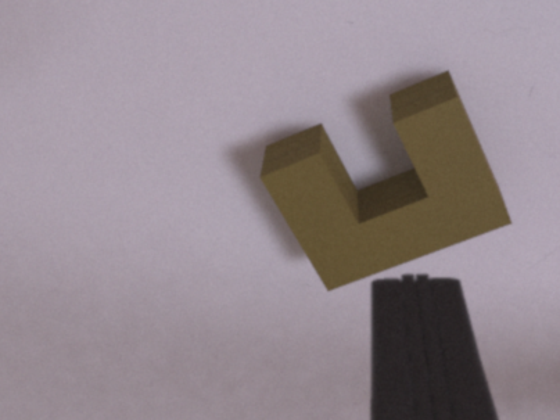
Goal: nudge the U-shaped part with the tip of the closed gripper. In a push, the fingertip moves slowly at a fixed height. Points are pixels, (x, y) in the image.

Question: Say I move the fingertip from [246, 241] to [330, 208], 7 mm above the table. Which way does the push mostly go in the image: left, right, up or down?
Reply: right

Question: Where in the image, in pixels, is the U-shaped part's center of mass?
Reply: [390, 190]

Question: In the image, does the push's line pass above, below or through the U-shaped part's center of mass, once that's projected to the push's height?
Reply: Through it

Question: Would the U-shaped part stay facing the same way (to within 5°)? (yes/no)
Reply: yes
